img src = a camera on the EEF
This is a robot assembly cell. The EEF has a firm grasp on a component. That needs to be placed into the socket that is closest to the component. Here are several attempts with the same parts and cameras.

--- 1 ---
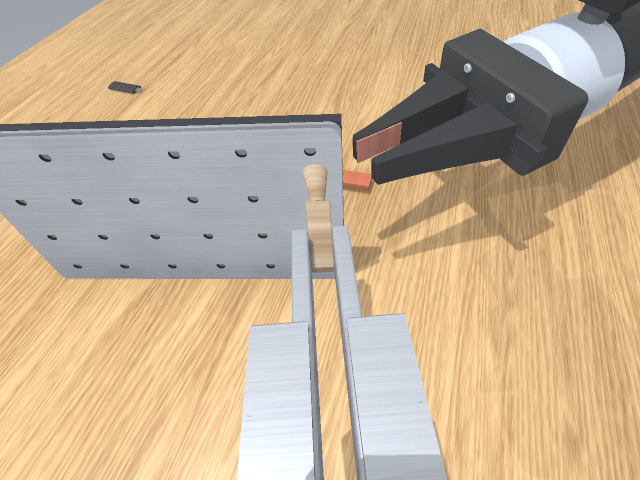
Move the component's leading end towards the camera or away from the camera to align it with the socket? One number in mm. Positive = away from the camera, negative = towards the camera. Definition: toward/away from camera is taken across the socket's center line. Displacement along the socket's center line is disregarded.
2.4

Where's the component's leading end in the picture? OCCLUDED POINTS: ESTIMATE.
(314, 166)

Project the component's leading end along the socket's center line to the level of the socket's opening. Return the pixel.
(315, 147)

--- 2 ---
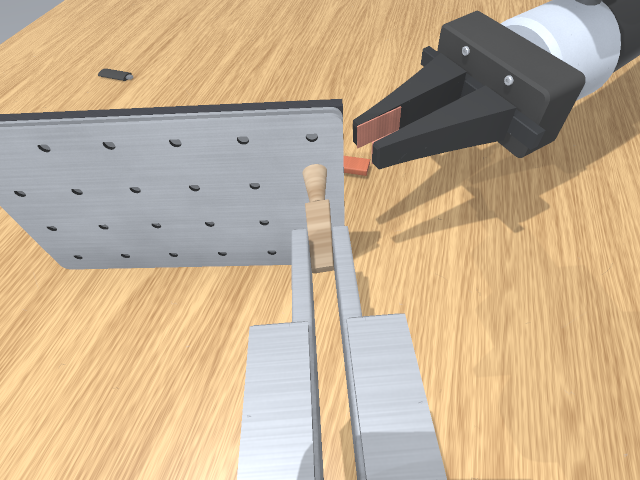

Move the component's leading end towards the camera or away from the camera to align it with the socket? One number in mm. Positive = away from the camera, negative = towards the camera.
-1.1

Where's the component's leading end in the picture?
(314, 166)

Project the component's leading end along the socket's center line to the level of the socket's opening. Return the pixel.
(315, 138)

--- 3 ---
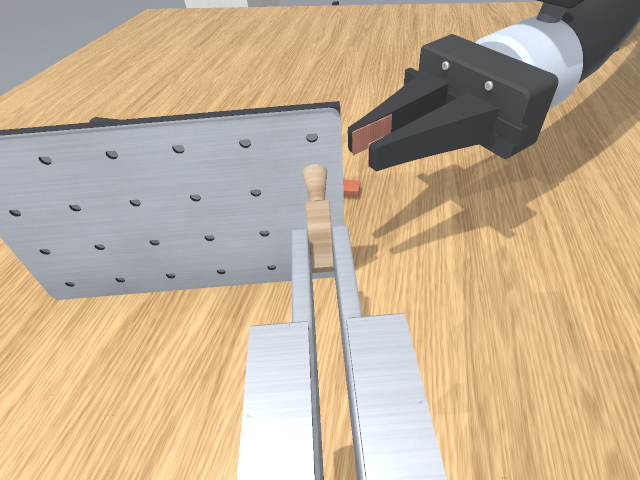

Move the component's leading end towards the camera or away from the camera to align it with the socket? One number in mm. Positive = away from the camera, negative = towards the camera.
0.0

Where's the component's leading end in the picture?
(314, 166)

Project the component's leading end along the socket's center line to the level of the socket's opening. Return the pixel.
(312, 137)

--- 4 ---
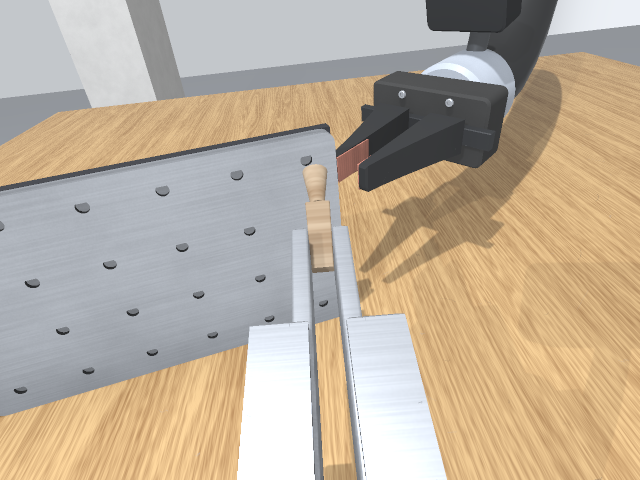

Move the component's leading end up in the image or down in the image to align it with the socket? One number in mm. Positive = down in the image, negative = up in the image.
1.3

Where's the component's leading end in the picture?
(314, 166)

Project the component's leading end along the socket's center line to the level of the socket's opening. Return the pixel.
(306, 157)
